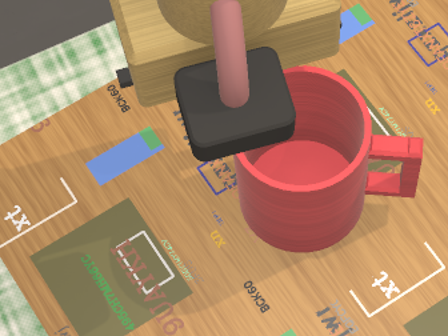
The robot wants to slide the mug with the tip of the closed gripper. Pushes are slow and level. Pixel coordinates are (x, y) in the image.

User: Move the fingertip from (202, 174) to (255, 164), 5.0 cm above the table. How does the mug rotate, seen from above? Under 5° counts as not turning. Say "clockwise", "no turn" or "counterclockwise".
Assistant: no turn
